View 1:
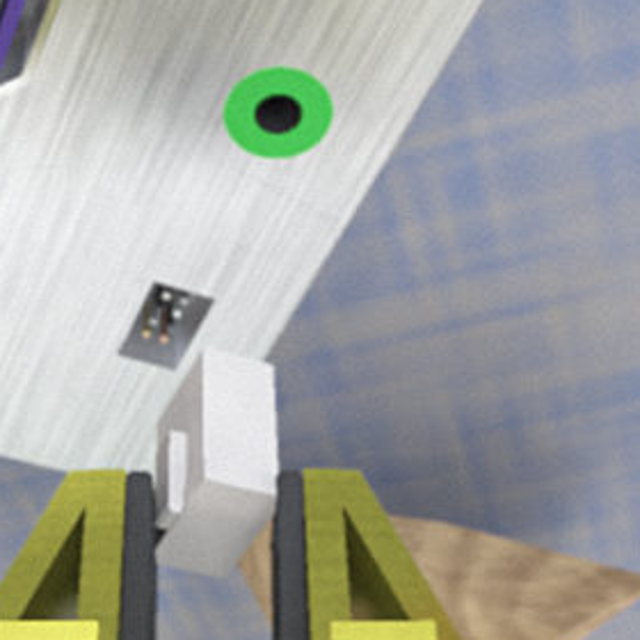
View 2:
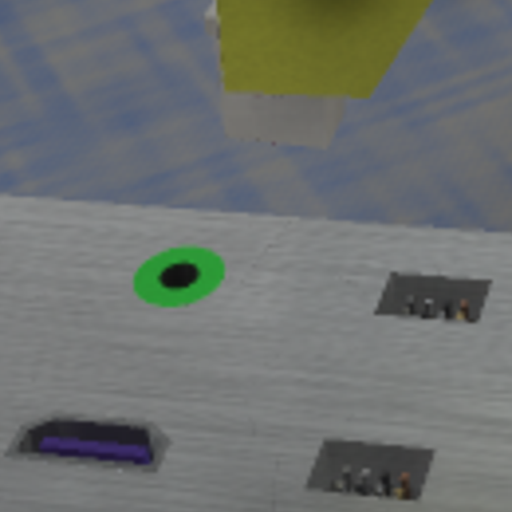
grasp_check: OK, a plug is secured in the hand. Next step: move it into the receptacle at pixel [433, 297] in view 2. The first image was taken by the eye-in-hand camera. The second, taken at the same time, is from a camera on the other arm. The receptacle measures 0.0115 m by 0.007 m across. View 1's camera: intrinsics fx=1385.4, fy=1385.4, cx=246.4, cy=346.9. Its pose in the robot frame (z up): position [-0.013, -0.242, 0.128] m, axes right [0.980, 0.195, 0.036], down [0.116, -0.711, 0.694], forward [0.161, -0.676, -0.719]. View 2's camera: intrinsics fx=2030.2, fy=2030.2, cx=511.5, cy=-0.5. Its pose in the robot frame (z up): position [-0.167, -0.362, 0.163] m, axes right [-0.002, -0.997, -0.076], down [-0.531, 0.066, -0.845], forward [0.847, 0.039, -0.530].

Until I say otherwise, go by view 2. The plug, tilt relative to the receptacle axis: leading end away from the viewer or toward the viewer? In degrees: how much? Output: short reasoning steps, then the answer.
Leading end at (285, 126)
10 mm back along its center line: (278, 46)
If it were straight, that would be at (272, 46)
The difference has a component of 0.6 px toward the viewer
At about 5.31 px/mm, that's 0.6 / 5.31 = 0.1 mm
Its back end leans asin(0.1 / 10) = 1° that way, so its leading end points away from the viewer
Answer: away, 1°

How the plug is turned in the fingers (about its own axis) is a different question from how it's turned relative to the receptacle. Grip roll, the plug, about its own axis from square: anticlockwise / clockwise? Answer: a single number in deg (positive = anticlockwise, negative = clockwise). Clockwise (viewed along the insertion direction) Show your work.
Across its leading end, its midline runs from (235, 120) to (336, 132)
Square in the fingers, that would run from (232, 133) to (338, 120)
So it's rolled about 23° clockwise
Answer: -23

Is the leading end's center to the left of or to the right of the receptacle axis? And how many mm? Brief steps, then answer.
Leading end at (285, 126), receptacle at (433, 297)
Gap along the axis ≈ 22.1 mm
Pushed straight in, it lands at (312, 290)
Its miss has a component of 118.7 px to the left
Scale that way ≈ 9.21 px/mm
Offset = 118.7 / 9.21 = 12.9 mm
Answer: left, 12.9 mm

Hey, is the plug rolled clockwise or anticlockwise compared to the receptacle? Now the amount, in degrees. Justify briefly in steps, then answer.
Across its leading end, its midline runs from (235, 120) to (336, 132)
Matched to the receptacle, that would run from (235, 120) to (336, 132)
So it's rolled about 0°
Answer: 0°

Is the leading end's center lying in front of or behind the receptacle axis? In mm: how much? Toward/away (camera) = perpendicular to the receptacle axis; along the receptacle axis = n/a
behind, 4.4 mm

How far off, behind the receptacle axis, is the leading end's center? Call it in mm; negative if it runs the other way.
4.4

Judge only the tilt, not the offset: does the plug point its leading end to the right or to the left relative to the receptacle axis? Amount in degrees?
left, 4°
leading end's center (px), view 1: (213, 391)
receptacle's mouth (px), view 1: (165, 327)
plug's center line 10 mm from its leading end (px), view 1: (214, 482)
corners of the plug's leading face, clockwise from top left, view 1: (203, 343), (272, 362), (223, 436), (157, 419)
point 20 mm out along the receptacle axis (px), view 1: (163, 469)
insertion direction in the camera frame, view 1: [-0.04, -0.69, 0.72]
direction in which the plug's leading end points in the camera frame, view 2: [0.01, 0.85, 0.53]
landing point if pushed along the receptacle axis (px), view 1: (209, 234)

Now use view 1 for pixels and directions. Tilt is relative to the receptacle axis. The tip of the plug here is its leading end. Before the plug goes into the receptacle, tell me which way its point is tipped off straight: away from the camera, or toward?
Toward

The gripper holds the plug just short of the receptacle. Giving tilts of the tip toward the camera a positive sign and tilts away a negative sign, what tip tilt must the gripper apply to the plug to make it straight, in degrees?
-4°
